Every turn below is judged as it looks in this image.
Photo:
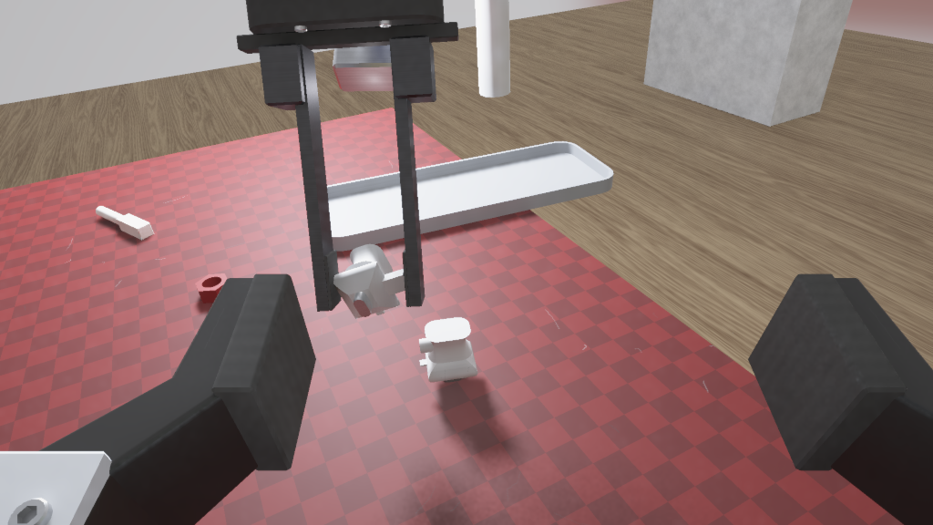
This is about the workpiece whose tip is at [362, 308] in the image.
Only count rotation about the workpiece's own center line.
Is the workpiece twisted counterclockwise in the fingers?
Yes
